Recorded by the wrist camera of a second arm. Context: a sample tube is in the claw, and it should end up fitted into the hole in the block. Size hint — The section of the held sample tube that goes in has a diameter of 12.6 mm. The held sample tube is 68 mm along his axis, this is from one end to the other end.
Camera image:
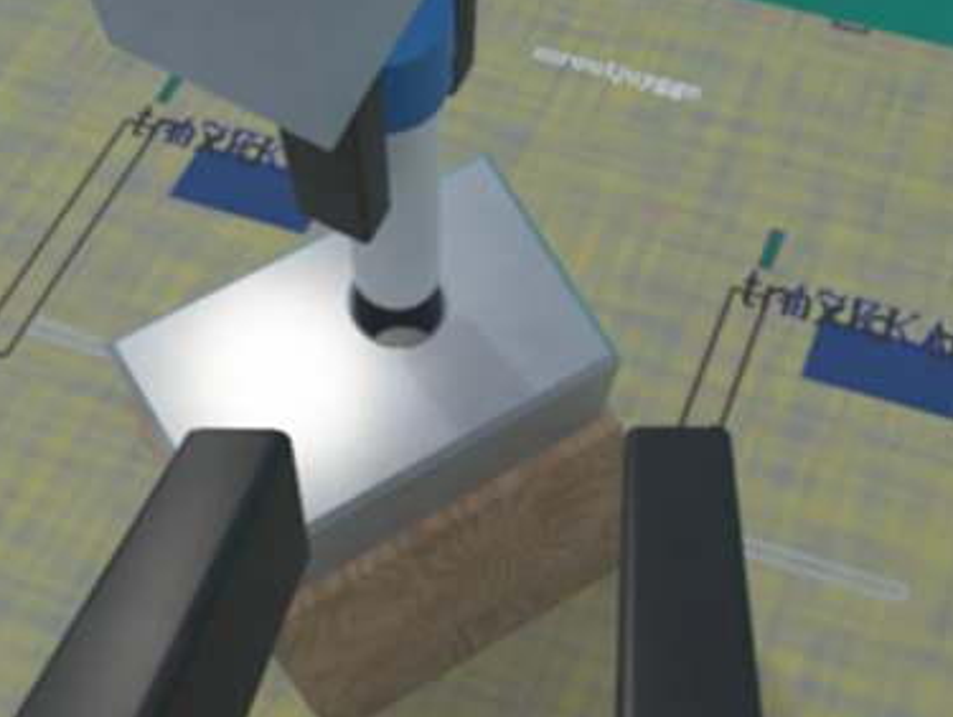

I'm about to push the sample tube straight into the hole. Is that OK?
Yes. It's lined up and straight, so slide it straight in.
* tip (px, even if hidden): (396, 270)
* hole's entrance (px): (398, 300)
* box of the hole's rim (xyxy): [352, 259, 443, 343]
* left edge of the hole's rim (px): (352, 303)
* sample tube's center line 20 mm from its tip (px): (392, 210)
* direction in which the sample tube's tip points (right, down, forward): [-0.14, 0.25, 0.96]
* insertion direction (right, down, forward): [-0.14, 0.25, 0.96]
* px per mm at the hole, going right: 6.7
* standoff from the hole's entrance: 12 mm
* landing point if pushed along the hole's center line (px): (399, 301)
